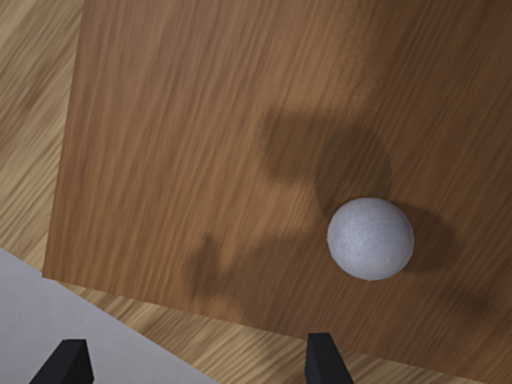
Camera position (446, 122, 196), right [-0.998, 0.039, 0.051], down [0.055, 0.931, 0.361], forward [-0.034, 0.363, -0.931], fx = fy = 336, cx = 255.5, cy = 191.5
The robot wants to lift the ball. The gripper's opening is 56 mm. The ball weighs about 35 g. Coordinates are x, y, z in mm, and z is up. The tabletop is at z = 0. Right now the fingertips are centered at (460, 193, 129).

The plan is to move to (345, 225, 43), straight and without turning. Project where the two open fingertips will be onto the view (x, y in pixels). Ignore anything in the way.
(383, 256) and (482, 255)

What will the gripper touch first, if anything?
The ball

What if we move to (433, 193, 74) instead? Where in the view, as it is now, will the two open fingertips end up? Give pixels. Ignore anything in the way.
(209, 245) and (343, 243)
